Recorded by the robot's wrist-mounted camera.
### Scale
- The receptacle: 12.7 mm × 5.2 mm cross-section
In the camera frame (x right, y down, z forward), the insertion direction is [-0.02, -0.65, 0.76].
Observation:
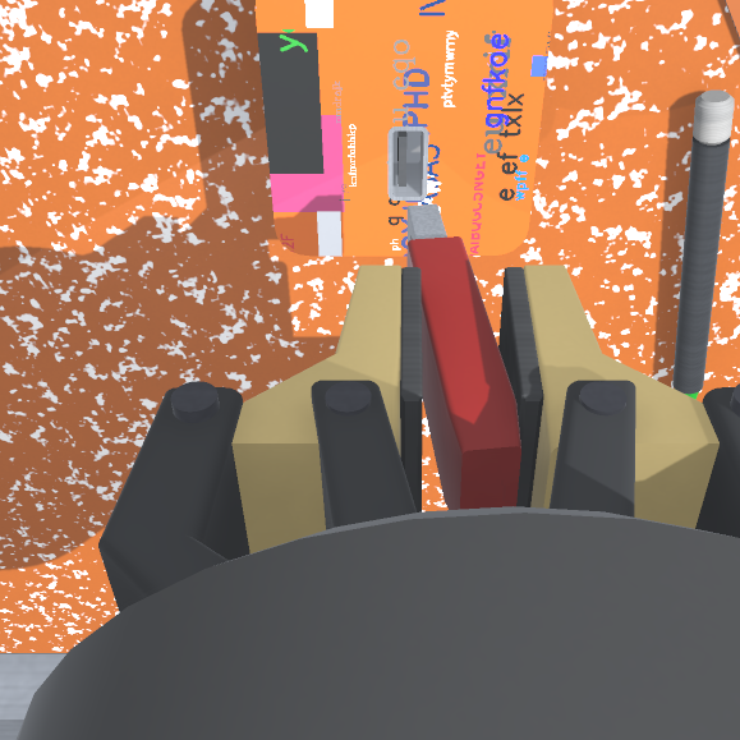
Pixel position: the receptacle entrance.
(407, 164)
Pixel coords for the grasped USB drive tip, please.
(422, 239)
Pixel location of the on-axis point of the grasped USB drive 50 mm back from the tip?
(484, 472)
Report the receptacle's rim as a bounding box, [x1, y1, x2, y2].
[392, 130, 424, 196]
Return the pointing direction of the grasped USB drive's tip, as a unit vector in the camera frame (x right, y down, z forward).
[-0.13, -0.61, 0.78]
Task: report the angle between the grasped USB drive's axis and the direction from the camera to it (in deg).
31.5 deg
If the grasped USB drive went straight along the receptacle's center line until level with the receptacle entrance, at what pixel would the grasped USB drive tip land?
(417, 154)
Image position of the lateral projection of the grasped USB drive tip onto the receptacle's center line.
(411, 250)
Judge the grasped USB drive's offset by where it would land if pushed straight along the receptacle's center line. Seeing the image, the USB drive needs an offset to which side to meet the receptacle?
The left
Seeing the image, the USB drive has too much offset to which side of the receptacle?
The right
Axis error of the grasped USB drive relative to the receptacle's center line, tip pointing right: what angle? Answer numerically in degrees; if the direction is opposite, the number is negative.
-6.0
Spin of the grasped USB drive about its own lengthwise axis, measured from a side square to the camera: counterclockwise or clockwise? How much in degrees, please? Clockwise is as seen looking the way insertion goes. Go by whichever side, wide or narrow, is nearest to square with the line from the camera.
clockwise, 13.2 deg
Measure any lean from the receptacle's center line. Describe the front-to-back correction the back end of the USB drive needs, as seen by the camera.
Leaning away from the camera
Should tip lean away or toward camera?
toward
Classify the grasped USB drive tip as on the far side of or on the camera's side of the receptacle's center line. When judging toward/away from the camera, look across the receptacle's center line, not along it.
camera's side
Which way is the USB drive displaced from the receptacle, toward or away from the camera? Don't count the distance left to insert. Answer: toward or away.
toward
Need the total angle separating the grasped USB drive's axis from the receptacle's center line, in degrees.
6.5 deg
